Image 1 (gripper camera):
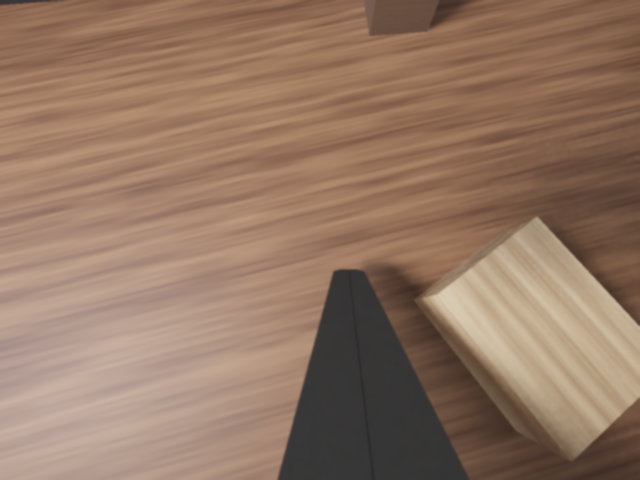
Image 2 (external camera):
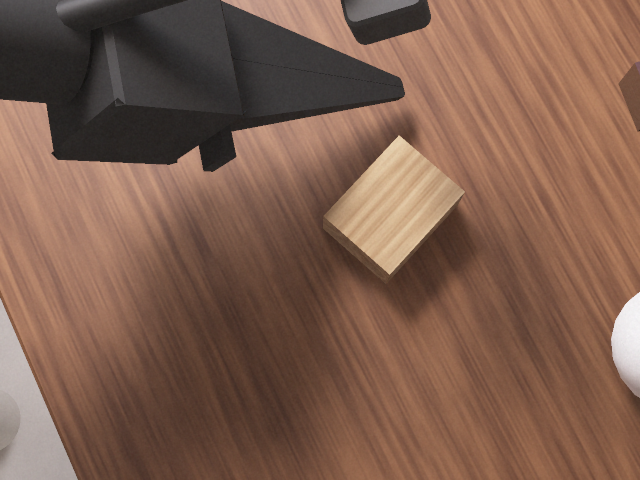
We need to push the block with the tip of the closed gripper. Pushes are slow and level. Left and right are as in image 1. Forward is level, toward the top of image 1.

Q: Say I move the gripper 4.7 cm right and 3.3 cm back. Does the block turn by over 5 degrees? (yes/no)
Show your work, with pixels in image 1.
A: The push goes from (348, 273) to (495, 374).
In image 1, it goes mostly right.
The center of mass is at (526, 327). Projected to the push's height, it's at (534, 327).
The push's line passes below the center of mass.
Pushing right, below the center of mass, turns it counterclockwise.
Answer: yes

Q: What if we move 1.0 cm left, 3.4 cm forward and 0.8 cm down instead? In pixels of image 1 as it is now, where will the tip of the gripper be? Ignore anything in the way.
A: (319, 192)
